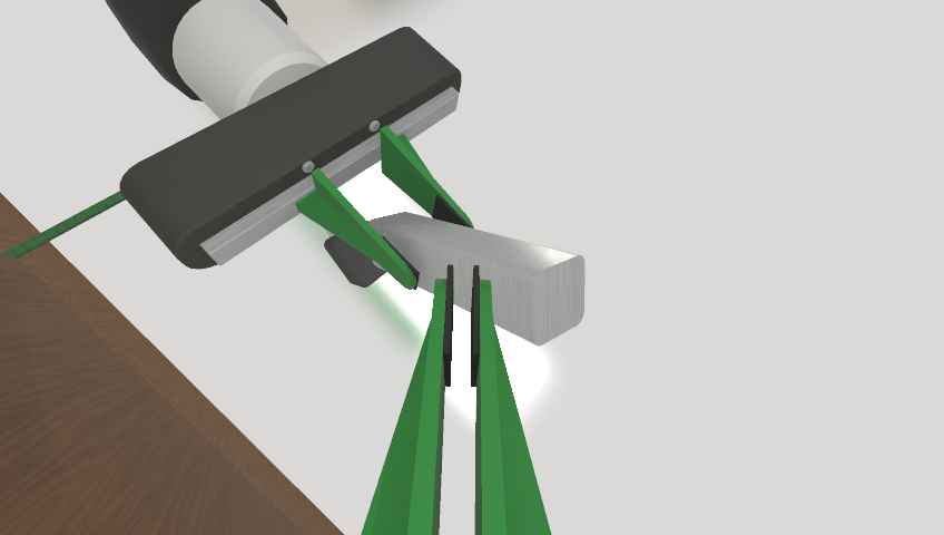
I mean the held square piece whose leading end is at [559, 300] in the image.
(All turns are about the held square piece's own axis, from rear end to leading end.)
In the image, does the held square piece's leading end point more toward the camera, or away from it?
Toward

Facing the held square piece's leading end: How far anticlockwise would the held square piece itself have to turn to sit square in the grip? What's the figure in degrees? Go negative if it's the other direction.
22

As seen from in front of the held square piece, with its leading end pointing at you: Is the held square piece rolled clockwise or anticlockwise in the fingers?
Clockwise

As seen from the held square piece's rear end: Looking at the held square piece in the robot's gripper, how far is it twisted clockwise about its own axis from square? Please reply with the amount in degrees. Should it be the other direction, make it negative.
-22

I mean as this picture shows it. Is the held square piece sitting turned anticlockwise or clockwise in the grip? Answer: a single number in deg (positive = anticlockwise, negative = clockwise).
-22
